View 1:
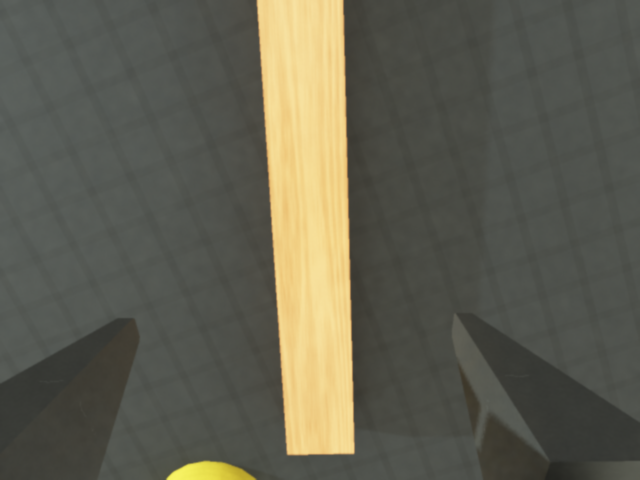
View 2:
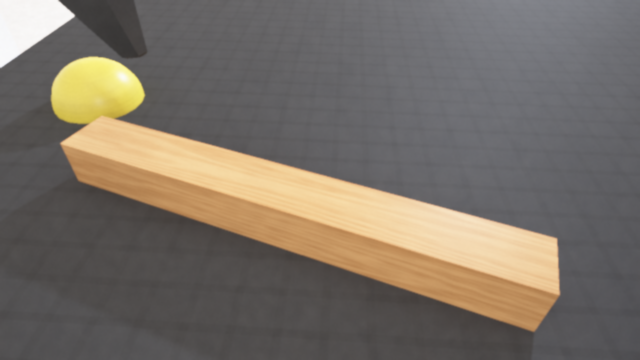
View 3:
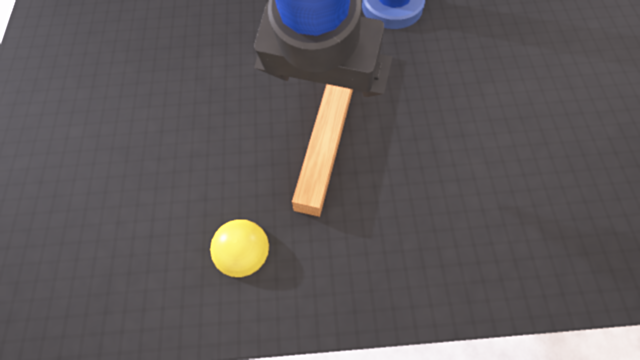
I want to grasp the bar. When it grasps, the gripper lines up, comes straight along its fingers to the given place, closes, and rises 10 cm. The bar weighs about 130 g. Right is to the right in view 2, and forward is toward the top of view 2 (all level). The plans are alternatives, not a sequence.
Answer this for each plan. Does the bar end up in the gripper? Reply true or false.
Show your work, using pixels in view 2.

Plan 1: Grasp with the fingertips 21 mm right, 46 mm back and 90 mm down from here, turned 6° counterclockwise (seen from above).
Open fingertips: (229, 336) and (298, 198)
Their height above the table: 16 mm
Way in: a finger hits the bar at (289, 176).
Answer: false

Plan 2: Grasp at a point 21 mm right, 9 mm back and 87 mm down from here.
Open fingertips: (236, 251) and (308, 151)
Their height above the table: 19 mm
Way in: clear.
The fingers overlap it by 9 mm from their tips.
Width at the pads: 30 mm
Once gripped, the pads press on it head-on.
Weight: about 130 g
Center of mass: (280, 205)
The pads can hold that.
Answer: true

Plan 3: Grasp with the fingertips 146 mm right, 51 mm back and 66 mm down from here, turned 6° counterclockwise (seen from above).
Open fingertips: (595, 316) and (564, 171)
Their height above the table: 40 mm
Way in: clear.
Between the pads: nothing. They close 46 mm to the side of it.
Answer: false

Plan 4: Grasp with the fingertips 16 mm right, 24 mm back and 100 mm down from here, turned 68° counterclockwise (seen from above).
Open fingertips: (220, 196) and (322, 281)
Their height above the table: 6 mm
Way in: a finger hits the bar at (197, 171).
Answer: false

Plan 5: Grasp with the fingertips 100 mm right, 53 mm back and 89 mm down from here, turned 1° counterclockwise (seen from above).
Open fingertips: (435, 351) and (462, 209)
Their height above the table: 17 mm
Way in: clear.
The fingers overlap it by 11 mm from their tips.
Width at the pads: 31 mm
Once gripped, the pads press on it head-on.
Weight: about 130 g
Center of mass: (280, 205)
The pads can hold that.
Answer: true

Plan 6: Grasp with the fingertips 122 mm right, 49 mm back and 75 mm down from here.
Open fingertips: (500, 320) and (513, 183)
Their height above the table: 31 mm
Way in: clear.
Between the pads: nothing. They close 3 mm short of it.
Answer: false
